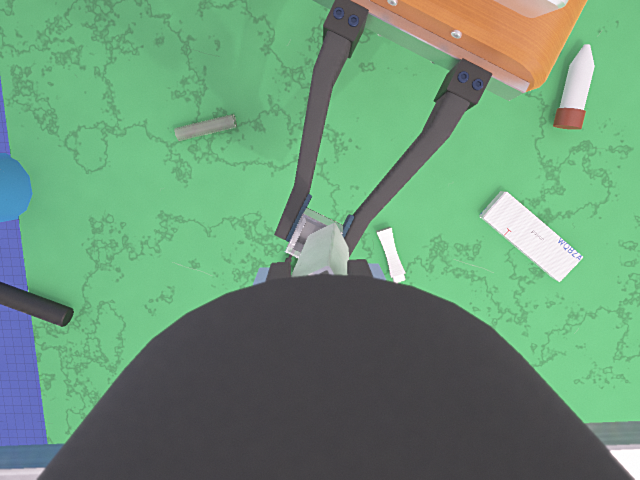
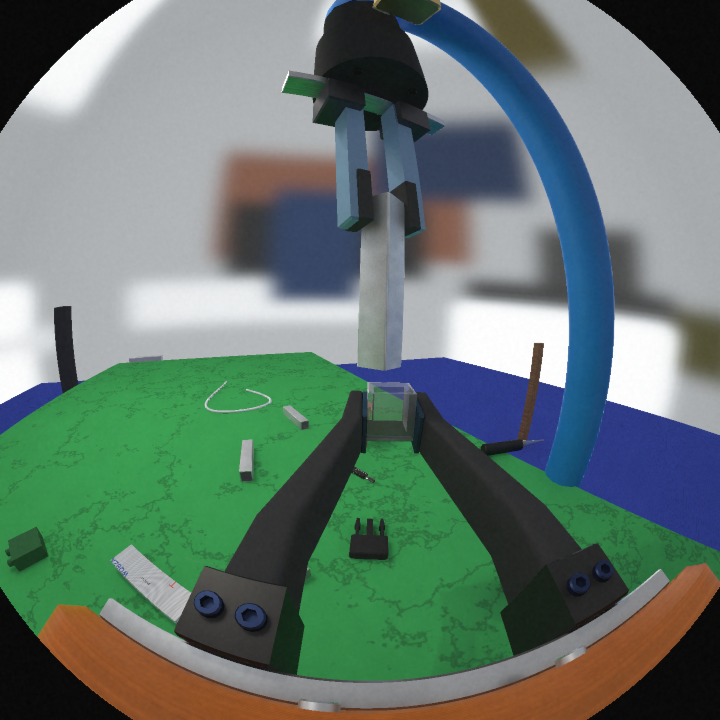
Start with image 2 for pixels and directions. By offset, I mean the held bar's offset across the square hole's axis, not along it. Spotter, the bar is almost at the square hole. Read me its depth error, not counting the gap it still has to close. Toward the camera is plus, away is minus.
+6.0 mm

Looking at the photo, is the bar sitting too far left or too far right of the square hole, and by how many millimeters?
Too far left, 5.6 mm
